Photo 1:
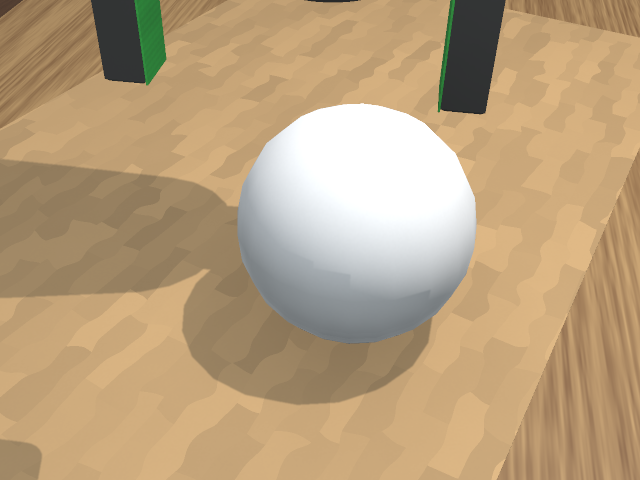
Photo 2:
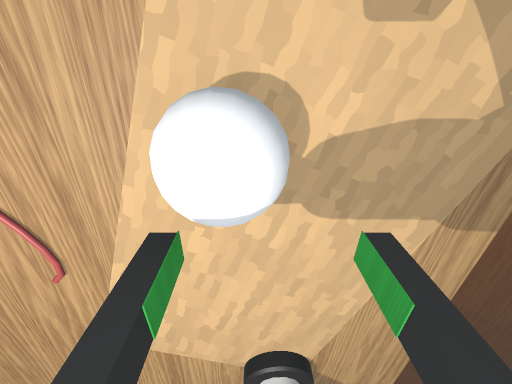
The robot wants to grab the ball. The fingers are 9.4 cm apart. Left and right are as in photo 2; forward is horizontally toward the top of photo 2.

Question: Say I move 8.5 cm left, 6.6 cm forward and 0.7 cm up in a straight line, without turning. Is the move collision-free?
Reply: No
